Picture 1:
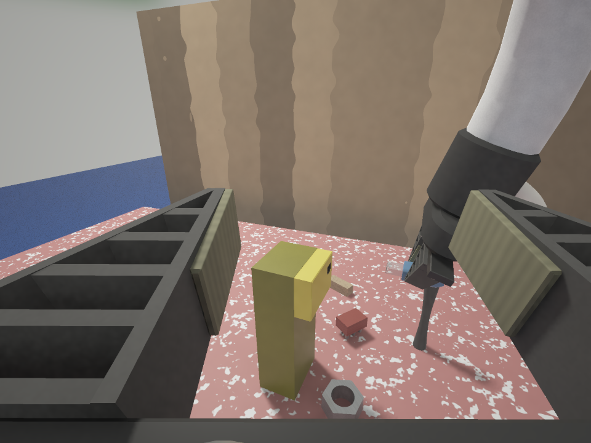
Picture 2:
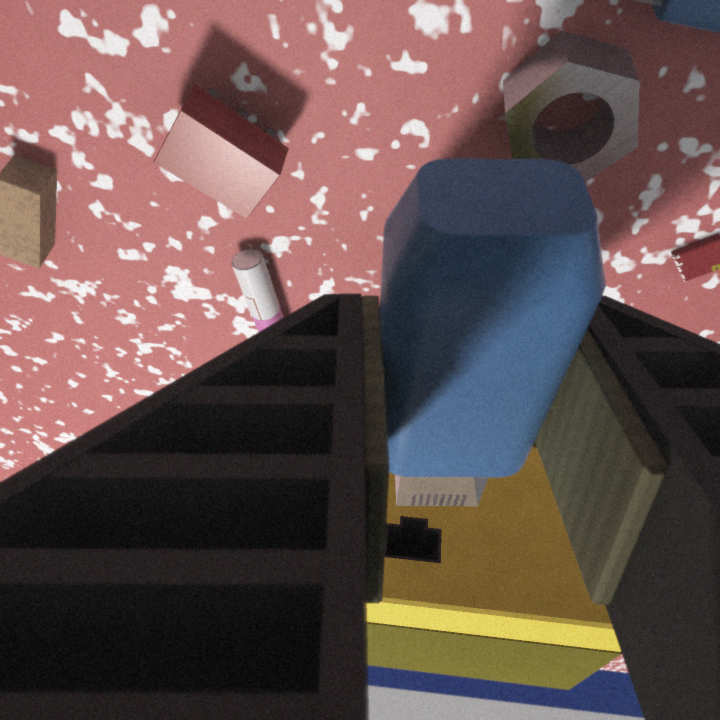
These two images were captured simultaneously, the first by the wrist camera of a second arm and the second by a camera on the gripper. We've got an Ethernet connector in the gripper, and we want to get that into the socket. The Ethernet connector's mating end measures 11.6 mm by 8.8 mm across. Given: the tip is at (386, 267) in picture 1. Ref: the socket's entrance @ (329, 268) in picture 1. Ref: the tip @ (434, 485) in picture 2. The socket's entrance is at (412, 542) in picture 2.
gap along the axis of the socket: 5.75 cm
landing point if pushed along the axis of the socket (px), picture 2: (406, 604)
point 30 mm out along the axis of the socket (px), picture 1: (357, 274)

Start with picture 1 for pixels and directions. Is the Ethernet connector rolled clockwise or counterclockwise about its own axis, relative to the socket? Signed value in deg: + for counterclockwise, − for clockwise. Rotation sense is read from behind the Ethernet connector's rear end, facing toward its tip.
6

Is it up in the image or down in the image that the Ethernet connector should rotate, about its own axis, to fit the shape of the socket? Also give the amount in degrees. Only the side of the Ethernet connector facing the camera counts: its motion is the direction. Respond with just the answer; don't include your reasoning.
6° up
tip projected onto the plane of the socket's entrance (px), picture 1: (329, 255)

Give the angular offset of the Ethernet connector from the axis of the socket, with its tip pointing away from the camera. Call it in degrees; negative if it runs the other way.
0
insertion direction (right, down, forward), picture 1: [-0.92, -0.15, 0.36]
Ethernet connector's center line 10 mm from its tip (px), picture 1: (397, 269)

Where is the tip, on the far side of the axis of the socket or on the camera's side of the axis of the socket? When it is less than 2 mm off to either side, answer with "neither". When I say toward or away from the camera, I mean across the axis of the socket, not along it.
camera's side

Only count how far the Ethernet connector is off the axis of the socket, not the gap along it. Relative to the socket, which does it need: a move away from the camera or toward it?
away
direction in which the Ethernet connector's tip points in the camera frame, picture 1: [-0.92, -0.15, 0.36]
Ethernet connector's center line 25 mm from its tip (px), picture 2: (458, 385)
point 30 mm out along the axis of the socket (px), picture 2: (424, 484)
